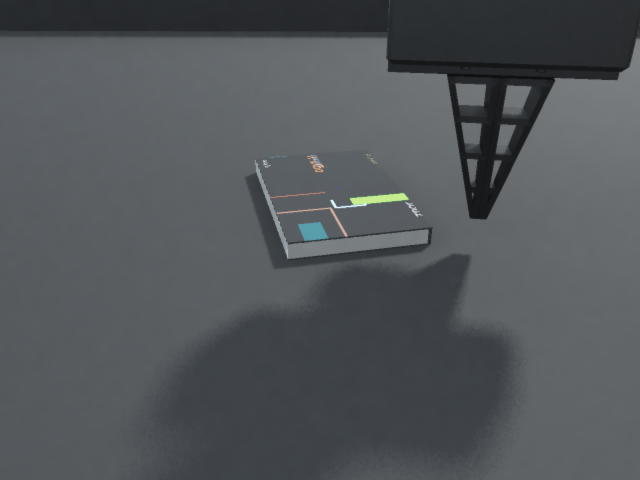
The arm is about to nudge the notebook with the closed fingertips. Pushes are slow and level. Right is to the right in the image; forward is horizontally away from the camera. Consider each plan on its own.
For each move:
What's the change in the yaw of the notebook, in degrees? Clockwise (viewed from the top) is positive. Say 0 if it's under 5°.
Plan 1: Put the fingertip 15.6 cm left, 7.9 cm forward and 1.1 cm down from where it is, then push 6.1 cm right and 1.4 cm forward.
22
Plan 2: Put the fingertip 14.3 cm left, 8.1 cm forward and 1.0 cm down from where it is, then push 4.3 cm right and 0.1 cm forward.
17
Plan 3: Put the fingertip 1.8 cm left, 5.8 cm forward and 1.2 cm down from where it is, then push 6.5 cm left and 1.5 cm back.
16
